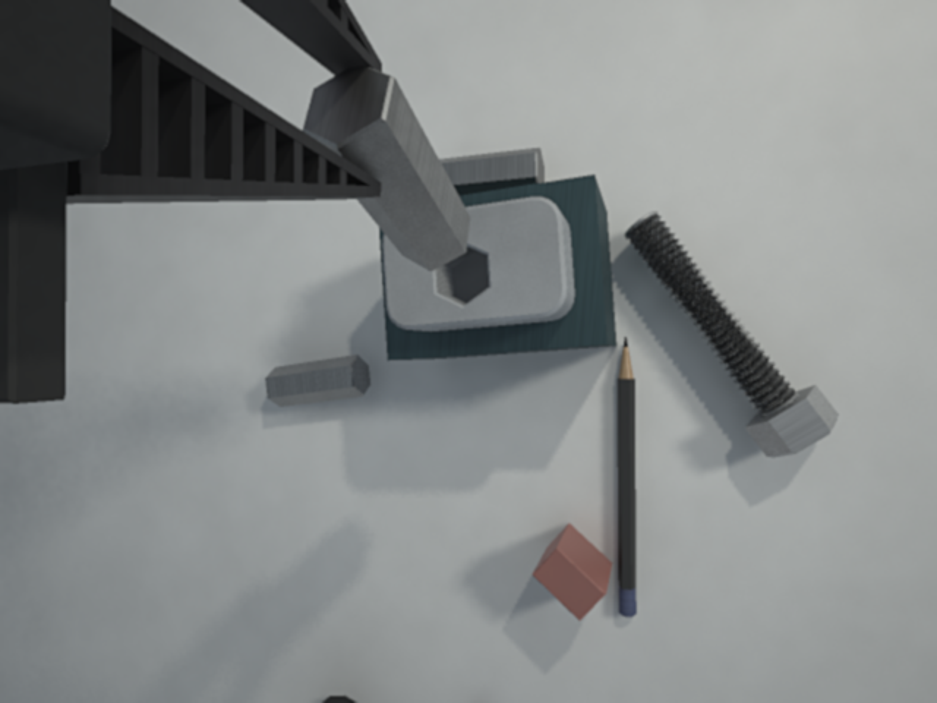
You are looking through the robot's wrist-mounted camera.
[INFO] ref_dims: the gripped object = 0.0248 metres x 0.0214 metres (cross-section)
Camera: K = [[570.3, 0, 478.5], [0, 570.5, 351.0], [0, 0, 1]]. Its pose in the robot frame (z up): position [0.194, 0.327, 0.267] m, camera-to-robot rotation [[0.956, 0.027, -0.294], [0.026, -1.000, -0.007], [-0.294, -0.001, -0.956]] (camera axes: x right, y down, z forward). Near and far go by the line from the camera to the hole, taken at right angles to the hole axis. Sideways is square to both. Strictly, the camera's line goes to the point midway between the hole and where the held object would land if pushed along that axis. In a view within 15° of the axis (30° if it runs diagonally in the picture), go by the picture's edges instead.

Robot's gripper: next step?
Tilt the gripped object's tail end 18° down in the image and 10° closer to the camera, pivoting on its tip. Roll it 5° counterclockwise, as seen from its tail end. Shift the gripped object 7.9 mm down in the image and 6.0 mm farther from the camera. Then slide it straight in.
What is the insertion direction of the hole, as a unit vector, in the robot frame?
[0.00, 0.00, -1.00]
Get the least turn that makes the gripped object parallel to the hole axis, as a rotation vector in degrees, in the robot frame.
[20, 1, 0]
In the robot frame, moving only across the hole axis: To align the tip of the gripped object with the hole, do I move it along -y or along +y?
-y
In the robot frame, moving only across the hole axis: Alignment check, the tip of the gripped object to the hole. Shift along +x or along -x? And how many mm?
-x, 8.7 mm
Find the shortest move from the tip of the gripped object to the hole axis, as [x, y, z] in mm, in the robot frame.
[-8.7, -4.7, 0.0]
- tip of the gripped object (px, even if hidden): x=437, y=238
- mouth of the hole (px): x=461, y=273
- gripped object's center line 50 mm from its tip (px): x=363, y=128
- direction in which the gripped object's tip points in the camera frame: [0.29, 0.35, 0.89]
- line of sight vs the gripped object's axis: 38°
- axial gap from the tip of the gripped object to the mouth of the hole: 49.3 mm
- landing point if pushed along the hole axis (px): x=481, y=261
